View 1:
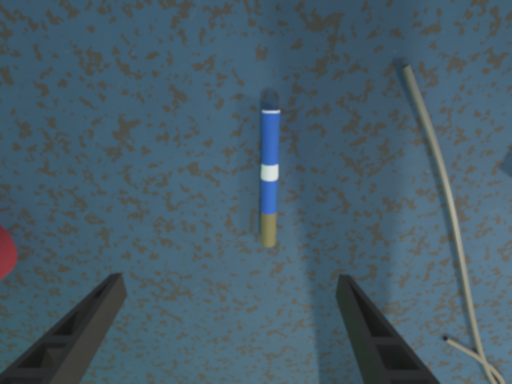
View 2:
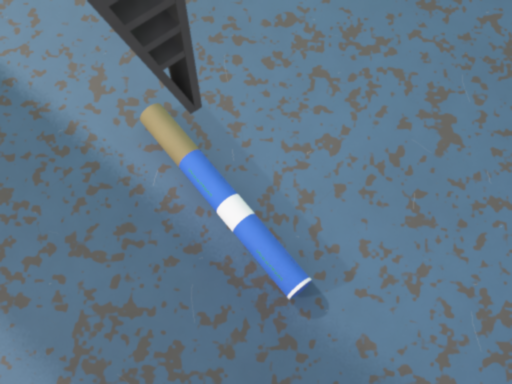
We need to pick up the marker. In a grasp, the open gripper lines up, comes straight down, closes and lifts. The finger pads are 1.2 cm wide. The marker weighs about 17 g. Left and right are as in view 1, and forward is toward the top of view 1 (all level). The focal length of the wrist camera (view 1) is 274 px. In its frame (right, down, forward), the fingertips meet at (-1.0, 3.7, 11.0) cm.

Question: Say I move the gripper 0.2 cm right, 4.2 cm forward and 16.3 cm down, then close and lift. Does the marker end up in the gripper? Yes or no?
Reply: Yes
